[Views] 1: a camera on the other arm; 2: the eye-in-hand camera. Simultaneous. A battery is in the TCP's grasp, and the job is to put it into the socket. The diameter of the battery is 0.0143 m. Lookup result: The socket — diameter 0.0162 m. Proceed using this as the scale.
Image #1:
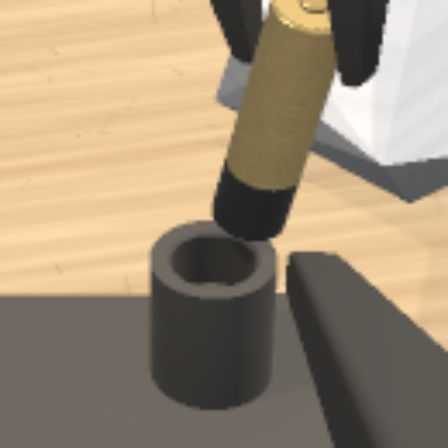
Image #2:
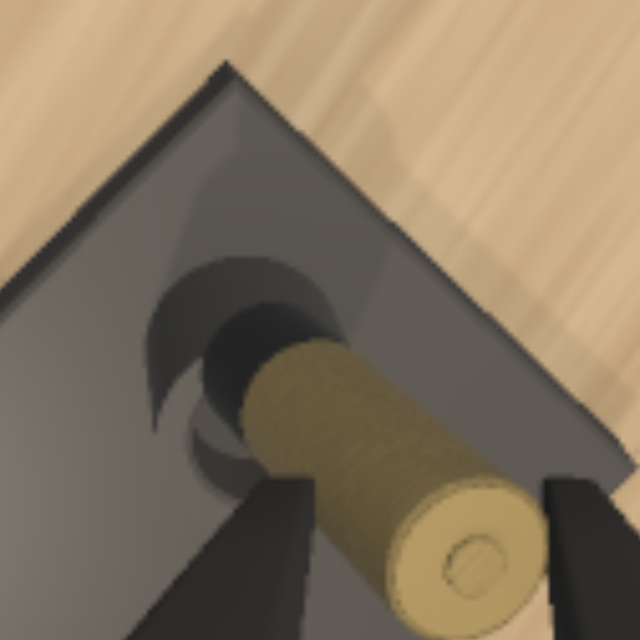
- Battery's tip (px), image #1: (247, 216)
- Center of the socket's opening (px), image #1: (213, 258)
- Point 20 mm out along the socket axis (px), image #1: (215, 171)
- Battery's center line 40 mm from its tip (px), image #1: (298, 52)
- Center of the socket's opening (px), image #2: (267, 439)
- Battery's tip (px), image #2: (266, 366)
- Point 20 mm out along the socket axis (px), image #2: (289, 521)
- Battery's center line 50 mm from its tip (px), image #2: (471, 563)
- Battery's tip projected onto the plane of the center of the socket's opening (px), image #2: (262, 352)
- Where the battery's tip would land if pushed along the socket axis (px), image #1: (247, 233)
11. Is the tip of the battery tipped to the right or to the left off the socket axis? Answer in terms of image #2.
Left
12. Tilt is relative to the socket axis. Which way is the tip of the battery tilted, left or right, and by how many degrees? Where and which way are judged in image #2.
Left, 13 degrees
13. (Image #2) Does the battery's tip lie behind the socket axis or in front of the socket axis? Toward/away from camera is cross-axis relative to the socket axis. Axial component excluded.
In front
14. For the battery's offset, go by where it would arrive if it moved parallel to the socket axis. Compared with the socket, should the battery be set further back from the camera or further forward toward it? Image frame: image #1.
Further forward
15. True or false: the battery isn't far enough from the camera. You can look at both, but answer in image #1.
False
